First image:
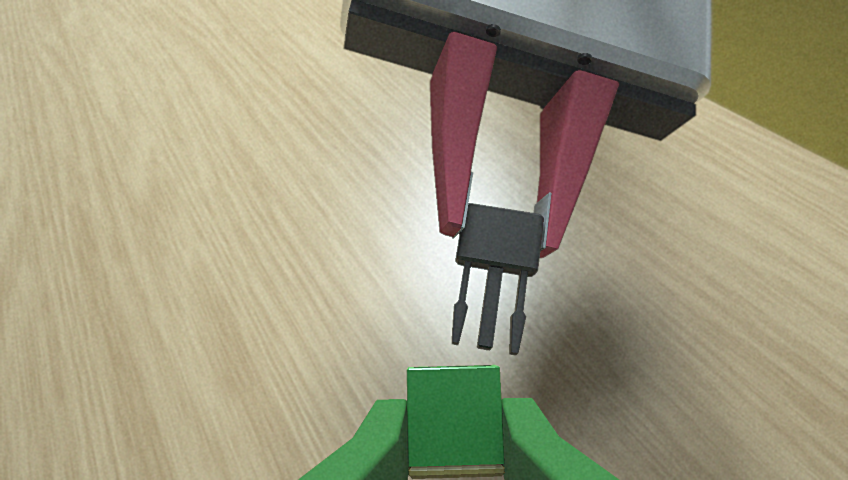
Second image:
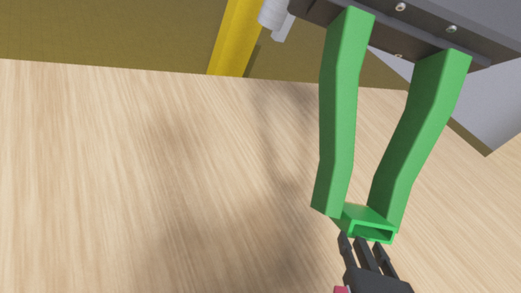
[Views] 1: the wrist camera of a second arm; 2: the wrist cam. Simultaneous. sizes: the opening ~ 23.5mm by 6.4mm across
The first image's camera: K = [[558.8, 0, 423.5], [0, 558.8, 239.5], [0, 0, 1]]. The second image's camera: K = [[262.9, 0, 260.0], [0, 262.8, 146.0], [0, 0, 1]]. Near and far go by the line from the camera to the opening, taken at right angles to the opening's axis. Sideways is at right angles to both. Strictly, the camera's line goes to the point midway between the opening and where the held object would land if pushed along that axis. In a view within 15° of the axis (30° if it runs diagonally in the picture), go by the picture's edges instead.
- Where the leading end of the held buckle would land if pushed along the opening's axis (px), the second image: (353, 235)
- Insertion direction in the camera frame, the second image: [-0.15, -0.18, 0.97]
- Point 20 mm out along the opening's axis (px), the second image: (397, 254)
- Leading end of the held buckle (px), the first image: (484, 348)
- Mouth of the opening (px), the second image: (372, 232)
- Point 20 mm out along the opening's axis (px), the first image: (450, 300)
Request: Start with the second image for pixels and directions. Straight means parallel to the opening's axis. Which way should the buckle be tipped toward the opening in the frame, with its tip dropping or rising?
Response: dropping
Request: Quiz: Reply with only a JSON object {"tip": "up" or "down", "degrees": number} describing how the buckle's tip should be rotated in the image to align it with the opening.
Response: {"tip": "down", "degrees": 13}
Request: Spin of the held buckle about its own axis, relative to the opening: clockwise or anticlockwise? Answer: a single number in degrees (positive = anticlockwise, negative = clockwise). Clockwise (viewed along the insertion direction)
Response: -1
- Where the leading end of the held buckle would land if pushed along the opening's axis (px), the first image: (485, 365)
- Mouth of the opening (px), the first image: (452, 366)
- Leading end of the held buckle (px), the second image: (358, 240)
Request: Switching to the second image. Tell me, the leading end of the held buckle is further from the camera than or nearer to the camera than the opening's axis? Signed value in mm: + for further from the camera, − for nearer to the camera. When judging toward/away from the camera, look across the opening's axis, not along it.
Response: -7.2
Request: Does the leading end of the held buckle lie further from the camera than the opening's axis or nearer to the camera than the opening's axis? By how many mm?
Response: Nearer, 7.2 mm
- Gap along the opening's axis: 5.0 mm
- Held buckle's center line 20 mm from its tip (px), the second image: (370, 269)
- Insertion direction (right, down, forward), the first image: [0.03, 0.98, -0.17]
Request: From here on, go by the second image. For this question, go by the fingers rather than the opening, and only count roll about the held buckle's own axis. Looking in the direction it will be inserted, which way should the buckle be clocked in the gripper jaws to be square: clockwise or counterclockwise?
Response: Counterclockwise
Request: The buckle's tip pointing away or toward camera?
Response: away
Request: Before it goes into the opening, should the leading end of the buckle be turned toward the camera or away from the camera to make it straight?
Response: toward
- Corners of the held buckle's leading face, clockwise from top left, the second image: (340, 230), (379, 242), (375, 251), (336, 239)
